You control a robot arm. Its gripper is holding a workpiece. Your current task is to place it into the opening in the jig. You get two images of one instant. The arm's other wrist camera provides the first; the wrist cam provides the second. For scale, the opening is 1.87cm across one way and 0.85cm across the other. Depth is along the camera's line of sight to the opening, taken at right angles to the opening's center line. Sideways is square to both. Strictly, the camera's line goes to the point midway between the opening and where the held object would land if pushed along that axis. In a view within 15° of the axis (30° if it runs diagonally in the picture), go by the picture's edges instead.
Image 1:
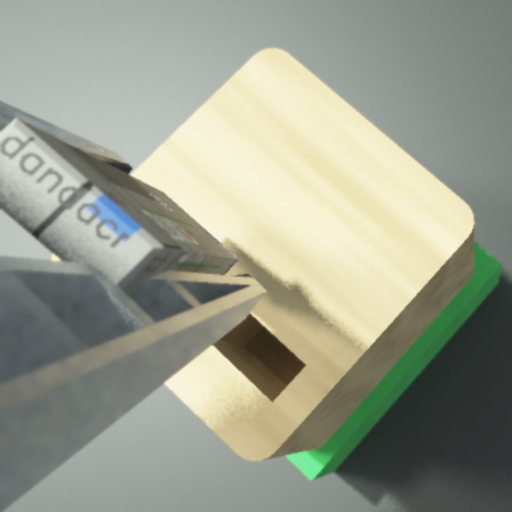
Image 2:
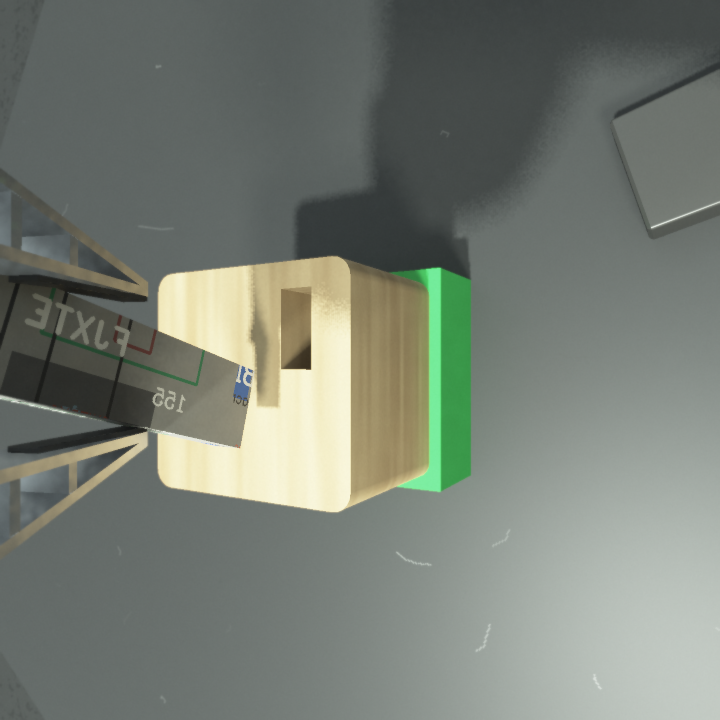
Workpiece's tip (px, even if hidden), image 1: (188, 240)
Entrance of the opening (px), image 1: (252, 348)
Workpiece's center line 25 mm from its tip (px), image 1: (155, 232)
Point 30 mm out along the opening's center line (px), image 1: (189, 329)
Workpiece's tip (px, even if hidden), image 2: (237, 409)
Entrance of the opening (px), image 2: (296, 328)
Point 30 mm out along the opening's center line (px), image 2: (198, 319)
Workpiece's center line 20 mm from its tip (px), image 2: (167, 387)
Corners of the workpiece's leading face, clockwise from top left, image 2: (234, 374), (253, 374), (240, 445), (221, 444)
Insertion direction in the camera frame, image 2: [0.49, 0.01, 0.87]
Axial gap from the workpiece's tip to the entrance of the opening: 11.5 mm
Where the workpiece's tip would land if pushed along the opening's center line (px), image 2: (271, 405)
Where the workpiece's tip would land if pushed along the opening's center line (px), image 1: (211, 254)
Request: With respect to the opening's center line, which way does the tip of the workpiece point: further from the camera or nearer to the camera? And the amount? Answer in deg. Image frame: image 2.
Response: 0.6° further
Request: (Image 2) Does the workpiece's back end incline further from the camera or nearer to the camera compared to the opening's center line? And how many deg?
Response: 0.6° nearer
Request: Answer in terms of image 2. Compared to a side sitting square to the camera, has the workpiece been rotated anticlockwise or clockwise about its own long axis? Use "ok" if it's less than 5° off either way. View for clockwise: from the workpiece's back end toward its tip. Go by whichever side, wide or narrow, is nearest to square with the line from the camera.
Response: Anticlockwise
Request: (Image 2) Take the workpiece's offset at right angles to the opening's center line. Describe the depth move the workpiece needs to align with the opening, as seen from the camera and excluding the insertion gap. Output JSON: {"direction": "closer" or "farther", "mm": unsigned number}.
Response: {"direction": "closer", "mm": 7.4}
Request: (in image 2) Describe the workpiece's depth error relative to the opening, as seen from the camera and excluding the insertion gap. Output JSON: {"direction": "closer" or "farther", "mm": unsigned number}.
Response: {"direction": "farther", "mm": 7.4}
